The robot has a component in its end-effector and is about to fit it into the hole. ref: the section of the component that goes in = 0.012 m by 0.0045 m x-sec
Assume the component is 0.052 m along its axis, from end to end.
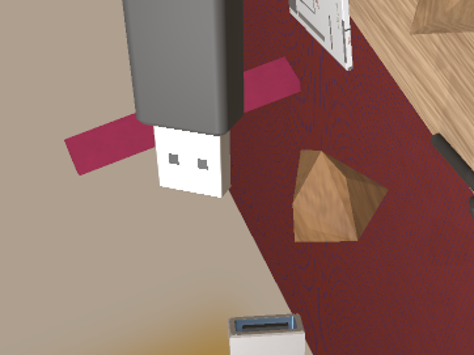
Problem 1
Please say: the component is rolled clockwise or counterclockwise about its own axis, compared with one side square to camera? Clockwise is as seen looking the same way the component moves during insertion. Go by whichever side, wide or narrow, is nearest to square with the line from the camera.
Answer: clockwise

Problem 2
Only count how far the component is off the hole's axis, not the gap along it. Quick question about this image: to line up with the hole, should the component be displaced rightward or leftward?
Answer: It should be displaced rightward.

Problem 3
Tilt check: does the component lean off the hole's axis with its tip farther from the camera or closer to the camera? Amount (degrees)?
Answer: farther, 8 degrees

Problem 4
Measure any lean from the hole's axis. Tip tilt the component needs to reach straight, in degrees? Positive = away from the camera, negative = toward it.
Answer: -8°

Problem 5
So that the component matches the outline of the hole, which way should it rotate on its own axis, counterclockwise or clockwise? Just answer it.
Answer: counterclockwise

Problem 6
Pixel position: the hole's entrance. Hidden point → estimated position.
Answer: (265, 324)

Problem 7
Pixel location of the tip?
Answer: (195, 187)

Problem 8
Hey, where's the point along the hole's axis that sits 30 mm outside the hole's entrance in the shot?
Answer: (263, 178)

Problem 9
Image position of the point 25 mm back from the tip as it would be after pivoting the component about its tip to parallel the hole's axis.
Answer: (182, 27)

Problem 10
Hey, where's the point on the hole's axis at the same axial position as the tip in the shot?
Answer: (263, 185)

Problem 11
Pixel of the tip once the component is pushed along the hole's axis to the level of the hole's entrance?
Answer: (206, 326)
